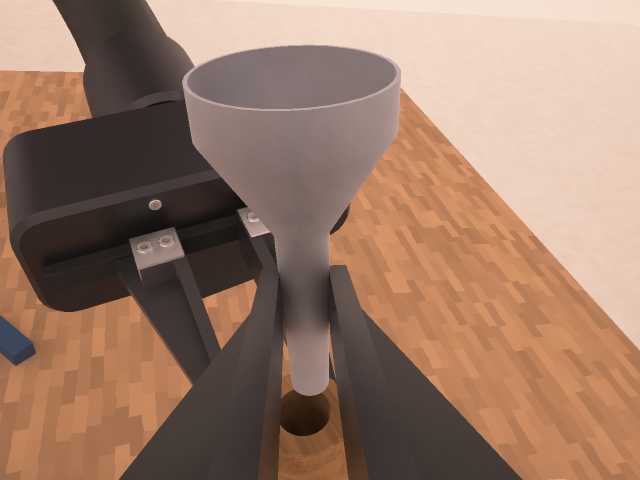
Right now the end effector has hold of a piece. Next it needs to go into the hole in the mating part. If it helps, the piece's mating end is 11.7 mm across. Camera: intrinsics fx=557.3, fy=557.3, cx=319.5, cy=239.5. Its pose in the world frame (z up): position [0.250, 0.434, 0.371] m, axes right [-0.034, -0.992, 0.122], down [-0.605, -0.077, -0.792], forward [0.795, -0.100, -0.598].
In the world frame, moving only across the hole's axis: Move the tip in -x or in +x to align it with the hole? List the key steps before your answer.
Move right ≈ -2.1 mm, along [0.03, -0.99, 0.14]
Move away from the camera ≈ -3.2 mm, along [1.00, 0.04, 0.06]
x: -2.1 × 0.03 + -3.2 × 1.0 = -3.3 mm
Final answer: -x
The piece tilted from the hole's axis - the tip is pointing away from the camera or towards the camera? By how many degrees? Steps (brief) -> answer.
If it were straight, the piece would be seen about 35° from end-on
It's seen about 43° from end-on
Its back end leans 43 - 35 = 8° away from the camera, so its tip points towards the camera
Final answer: 8 degrees towards
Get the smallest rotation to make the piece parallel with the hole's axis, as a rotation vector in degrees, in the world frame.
[1, -8, 1]
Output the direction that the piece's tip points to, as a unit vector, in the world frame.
[-0.07, -0.15, -0.99]
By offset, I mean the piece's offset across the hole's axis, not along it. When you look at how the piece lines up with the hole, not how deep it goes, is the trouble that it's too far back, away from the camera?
Yes
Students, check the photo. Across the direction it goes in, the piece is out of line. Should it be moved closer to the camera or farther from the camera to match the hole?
Closer
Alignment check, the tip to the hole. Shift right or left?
left
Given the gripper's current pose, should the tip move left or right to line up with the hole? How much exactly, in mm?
2.1 mm left
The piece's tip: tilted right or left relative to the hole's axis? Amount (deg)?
0 degrees
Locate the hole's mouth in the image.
(303, 411)
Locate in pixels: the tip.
(310, 381)
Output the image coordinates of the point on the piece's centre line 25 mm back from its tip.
(305, 305)
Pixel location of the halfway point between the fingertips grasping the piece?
(305, 290)
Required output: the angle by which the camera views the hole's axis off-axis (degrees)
32
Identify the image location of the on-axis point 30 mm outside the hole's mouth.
(298, 336)
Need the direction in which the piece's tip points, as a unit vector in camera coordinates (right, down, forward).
[0.03, 0.84, 0.55]
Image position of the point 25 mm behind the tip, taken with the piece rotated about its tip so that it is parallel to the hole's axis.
(307, 315)
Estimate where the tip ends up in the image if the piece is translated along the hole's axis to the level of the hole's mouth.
(311, 399)
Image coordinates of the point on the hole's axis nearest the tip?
(302, 392)
